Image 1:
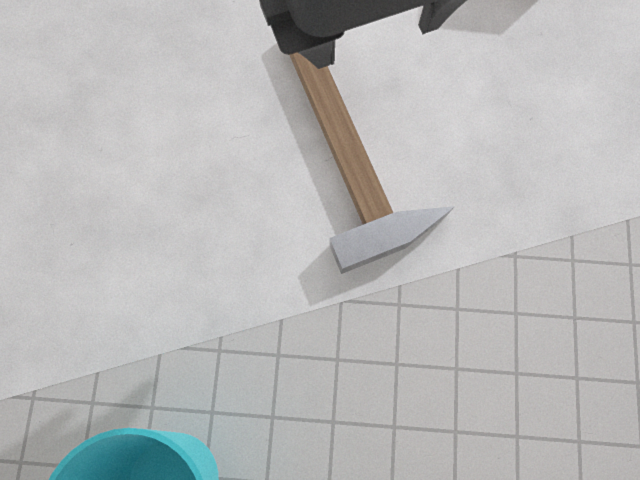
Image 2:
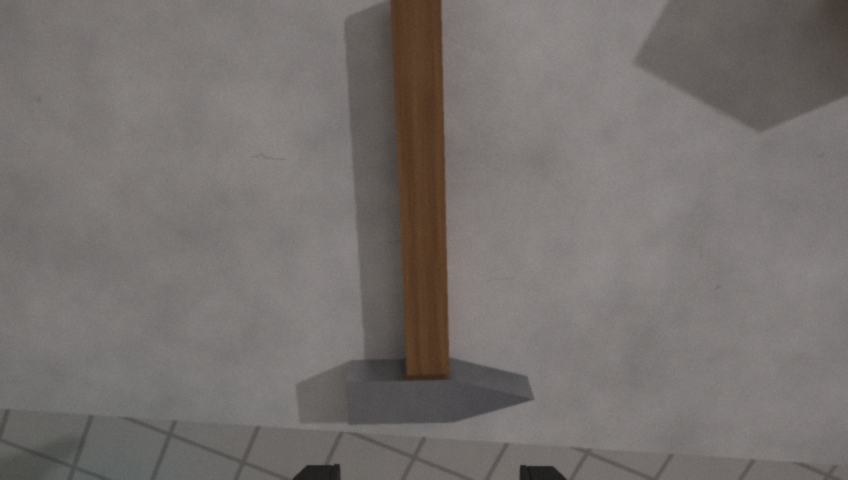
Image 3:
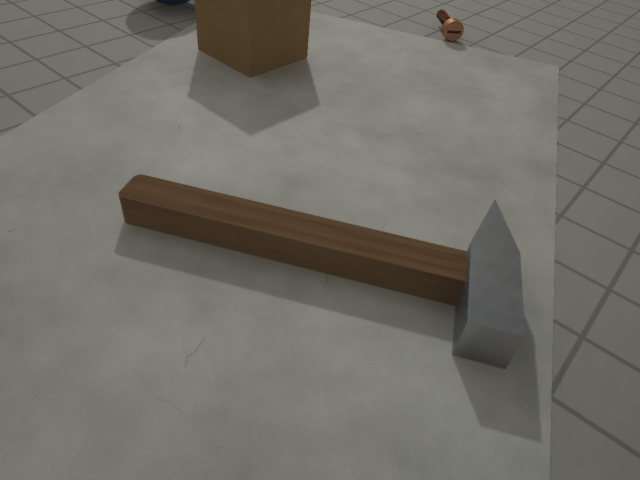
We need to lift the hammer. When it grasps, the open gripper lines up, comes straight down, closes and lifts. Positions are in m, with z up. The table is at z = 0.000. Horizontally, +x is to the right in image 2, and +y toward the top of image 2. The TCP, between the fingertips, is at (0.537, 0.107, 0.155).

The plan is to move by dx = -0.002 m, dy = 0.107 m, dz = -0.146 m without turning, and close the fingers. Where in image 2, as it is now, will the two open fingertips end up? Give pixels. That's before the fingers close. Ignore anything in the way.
(374, 32) and (477, 32)

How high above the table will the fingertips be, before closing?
0.009 m

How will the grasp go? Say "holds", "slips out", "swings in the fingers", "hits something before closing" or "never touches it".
swings in the fingers

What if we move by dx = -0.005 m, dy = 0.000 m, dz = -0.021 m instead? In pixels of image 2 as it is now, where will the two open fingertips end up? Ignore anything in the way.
(333, 424) and (490, 425)
